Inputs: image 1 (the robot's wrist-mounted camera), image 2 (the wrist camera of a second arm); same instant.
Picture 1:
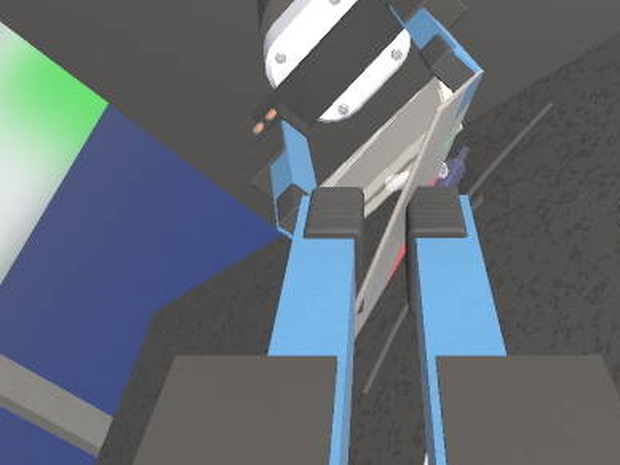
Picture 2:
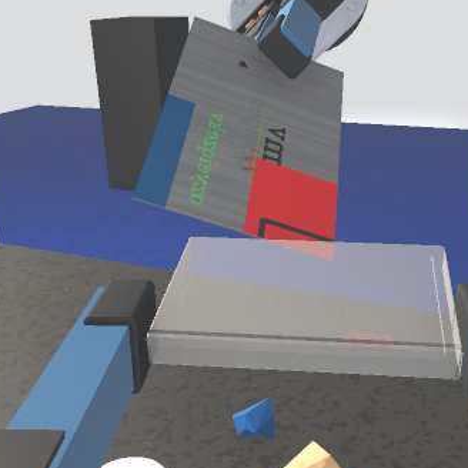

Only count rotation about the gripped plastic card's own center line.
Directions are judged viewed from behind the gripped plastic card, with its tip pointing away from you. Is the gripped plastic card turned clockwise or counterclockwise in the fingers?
clockwise
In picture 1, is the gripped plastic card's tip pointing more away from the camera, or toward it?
away
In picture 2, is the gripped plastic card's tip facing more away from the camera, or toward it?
toward
